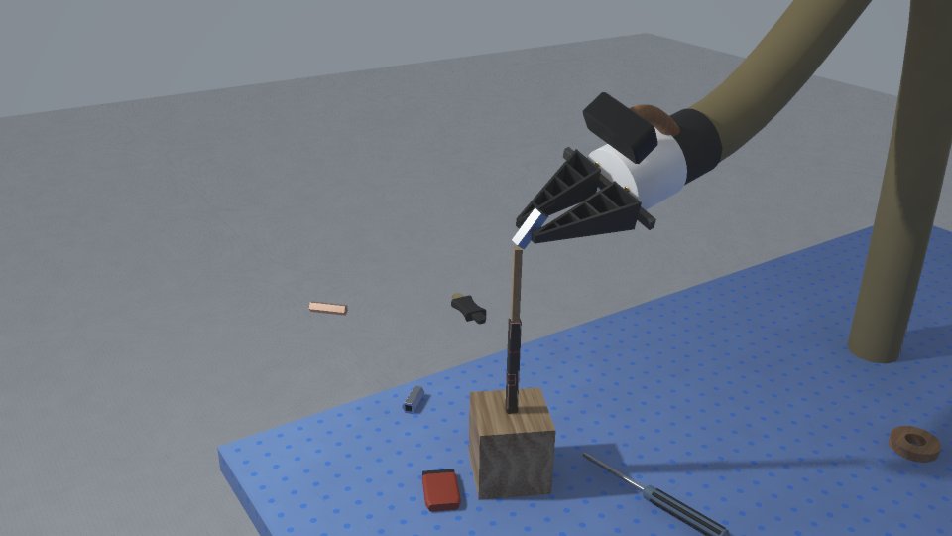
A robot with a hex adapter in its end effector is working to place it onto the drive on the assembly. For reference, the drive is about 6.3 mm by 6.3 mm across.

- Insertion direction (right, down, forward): [-0.02, 0.90, 0.44]
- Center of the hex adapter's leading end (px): (518, 244)
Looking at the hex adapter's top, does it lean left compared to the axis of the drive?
No
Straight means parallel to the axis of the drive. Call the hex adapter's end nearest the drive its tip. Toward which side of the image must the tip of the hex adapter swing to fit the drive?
Right
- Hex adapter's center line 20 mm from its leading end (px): (533, 223)
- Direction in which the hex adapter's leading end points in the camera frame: [-0.57, 0.78, 0.27]
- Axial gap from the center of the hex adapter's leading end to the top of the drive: 6.1 mm
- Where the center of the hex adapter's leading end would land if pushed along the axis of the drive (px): (518, 251)
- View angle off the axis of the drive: 65 degrees
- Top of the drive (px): (517, 248)
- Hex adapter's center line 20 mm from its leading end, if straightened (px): (519, 220)
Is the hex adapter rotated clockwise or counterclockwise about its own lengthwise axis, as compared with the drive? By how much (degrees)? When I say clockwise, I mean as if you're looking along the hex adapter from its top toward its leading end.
Hard to tell from this view: probably between 5 degrees clockwise and 23 degrees counterclockwise. A closer look or another angle would help.
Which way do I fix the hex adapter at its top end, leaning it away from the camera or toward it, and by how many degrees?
Toward the camera, 9°
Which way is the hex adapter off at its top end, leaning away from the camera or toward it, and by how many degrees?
Away from the camera, 9°
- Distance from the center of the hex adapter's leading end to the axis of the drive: 6.1 mm
